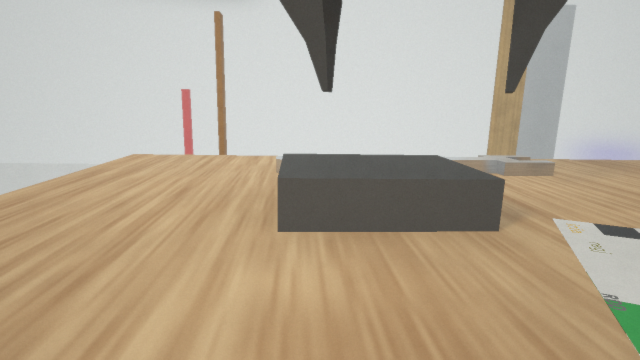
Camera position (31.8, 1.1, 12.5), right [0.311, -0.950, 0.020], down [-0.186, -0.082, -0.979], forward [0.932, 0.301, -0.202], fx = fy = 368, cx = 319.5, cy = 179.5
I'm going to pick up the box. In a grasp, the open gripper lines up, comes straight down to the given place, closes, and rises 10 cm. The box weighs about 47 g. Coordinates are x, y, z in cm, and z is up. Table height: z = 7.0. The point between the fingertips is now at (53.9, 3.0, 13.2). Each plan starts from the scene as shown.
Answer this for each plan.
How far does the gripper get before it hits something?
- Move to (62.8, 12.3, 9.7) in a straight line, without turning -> All the way
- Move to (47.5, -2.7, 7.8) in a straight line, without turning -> About 7.1 cm
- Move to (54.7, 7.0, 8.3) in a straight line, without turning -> About 5.1 cm
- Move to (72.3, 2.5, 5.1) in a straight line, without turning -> About 12.7 cm
